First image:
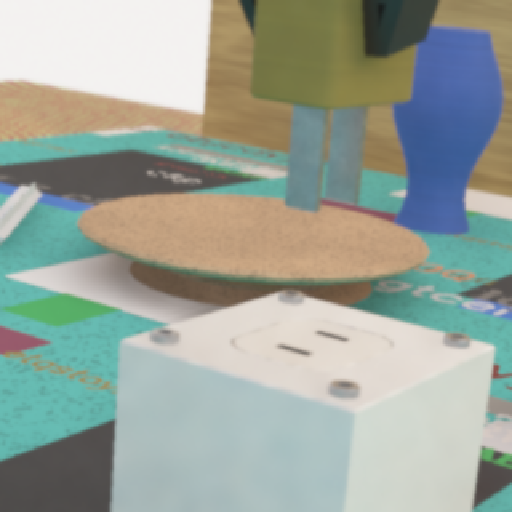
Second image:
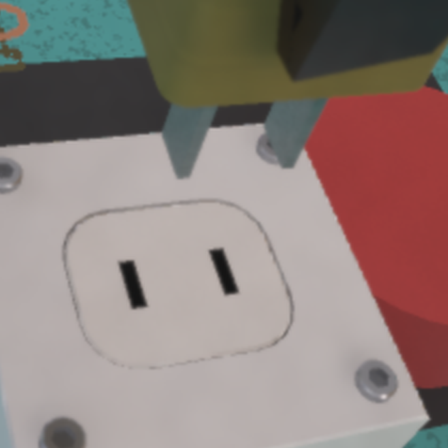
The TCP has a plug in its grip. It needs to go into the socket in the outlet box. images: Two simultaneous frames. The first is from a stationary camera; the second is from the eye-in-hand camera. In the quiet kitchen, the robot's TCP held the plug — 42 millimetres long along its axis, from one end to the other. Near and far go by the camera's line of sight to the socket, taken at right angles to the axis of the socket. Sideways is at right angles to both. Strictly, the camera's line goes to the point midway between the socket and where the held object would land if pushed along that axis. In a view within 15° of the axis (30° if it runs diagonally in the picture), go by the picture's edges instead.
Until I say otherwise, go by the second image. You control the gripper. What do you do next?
Move the plug 0.6 mm right and 0.9 mm closer to the camera. Then slide it straight in.
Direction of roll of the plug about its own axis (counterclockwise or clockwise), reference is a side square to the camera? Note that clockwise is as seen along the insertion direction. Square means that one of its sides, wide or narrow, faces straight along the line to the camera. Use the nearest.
counterclockwise
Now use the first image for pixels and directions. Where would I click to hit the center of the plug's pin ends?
(322, 206)
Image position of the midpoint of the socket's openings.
(313, 342)
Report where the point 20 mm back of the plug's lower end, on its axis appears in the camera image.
(333, 90)
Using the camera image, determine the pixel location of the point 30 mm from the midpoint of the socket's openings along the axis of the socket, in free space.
(330, 177)
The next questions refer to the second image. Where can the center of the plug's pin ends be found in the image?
(226, 153)
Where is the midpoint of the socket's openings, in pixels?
(179, 277)
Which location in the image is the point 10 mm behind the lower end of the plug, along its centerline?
(251, 95)
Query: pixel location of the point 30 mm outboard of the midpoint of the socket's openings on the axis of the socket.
(242, 132)
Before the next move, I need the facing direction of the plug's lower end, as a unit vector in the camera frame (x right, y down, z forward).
[-0.21, 0.68, 0.70]
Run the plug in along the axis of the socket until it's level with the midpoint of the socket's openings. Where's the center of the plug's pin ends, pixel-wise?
(176, 270)
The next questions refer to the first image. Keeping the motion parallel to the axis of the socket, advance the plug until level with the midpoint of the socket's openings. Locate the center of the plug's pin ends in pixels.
(308, 341)
